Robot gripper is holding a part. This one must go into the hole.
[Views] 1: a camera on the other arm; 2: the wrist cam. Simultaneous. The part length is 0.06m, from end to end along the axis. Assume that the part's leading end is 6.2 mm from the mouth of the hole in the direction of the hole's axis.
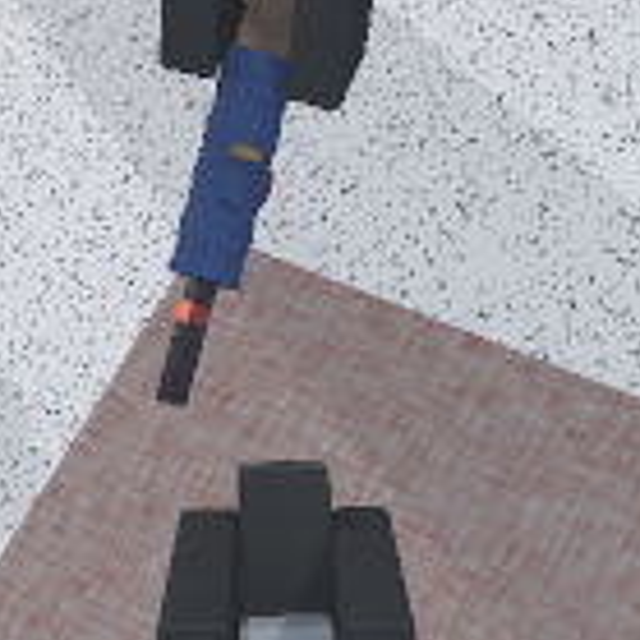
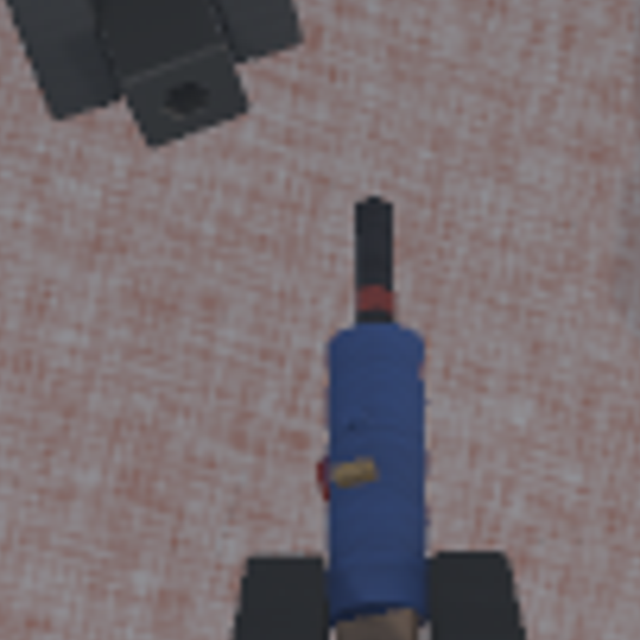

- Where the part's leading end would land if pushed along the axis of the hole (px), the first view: (172, 456)
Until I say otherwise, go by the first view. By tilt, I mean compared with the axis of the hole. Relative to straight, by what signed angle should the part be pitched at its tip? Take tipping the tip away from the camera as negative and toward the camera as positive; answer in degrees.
-2.3°
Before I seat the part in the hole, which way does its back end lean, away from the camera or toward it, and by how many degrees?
Away from the camera, by 2.3 degrees.
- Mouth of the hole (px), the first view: (282, 464)
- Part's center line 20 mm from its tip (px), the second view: (375, 398)
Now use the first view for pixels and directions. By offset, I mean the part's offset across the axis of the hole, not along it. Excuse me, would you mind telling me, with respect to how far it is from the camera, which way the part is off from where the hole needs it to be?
Too far from the camera
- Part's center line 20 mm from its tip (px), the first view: (214, 236)
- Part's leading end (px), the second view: (373, 207)
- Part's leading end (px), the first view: (170, 404)
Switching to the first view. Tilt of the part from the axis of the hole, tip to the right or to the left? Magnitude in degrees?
16.7 degrees left
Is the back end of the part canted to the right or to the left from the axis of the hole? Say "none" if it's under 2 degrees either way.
Right
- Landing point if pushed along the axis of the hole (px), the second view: (354, 158)
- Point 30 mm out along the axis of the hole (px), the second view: (279, 370)
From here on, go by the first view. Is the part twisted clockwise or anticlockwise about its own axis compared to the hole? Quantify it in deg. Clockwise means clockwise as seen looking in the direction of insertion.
Hard to tell from this view: somewhere between 3.0 degrees anticlockwise and 50.0 degrees anticlockwise. A closer look or another angle would help.
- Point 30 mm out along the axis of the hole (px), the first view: (274, 181)
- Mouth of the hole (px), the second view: (187, 100)
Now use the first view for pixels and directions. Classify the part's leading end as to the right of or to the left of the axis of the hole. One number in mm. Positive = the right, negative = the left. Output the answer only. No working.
-12.3
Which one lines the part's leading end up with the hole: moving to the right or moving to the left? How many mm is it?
12.3 mm right
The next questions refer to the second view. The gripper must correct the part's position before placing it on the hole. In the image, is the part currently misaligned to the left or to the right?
To the right
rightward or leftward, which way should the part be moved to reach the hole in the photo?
leftward
